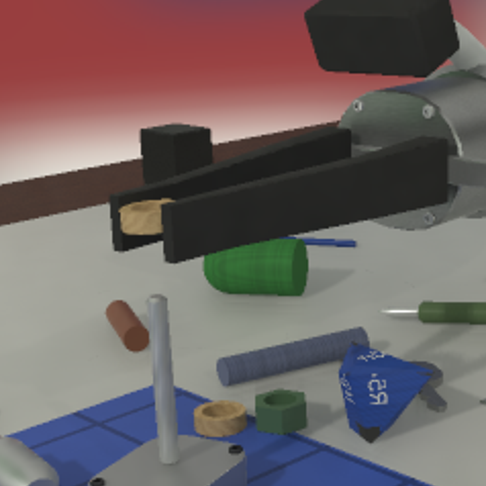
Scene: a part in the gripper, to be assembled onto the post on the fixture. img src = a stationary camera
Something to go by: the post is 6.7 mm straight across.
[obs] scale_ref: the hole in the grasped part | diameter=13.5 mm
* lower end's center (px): (153, 227)
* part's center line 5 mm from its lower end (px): (152, 212)
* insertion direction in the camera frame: [0.05, 0.96, 0.26]
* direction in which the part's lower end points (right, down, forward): [0.08, 0.96, 0.25]
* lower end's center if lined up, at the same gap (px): (150, 228)
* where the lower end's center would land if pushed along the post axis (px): (159, 294)
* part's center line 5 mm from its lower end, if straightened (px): (152, 212)
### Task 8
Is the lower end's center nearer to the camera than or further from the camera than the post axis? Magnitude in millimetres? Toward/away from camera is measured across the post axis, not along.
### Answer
Unclear from this view: somewhere between 7.0 mm nearer and 3.0 mm further. A closer look or another angle would help.
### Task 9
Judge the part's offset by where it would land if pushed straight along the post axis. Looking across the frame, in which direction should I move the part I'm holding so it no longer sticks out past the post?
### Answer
To the left.
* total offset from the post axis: 1.5 mm
